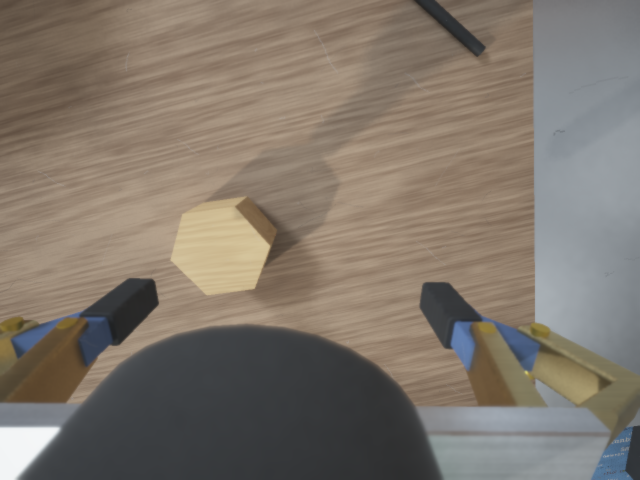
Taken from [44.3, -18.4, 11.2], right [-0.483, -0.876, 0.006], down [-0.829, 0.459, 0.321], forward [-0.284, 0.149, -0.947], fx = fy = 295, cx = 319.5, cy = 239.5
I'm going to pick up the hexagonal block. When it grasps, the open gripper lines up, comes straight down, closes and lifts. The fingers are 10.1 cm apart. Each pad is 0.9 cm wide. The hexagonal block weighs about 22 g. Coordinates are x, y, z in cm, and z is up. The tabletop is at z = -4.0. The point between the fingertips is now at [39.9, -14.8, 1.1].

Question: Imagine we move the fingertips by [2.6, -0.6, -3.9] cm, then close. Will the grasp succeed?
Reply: No

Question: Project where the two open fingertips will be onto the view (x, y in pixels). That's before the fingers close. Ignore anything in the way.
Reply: [175, 205] and [384, 208]

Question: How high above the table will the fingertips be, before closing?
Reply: 1.2 cm
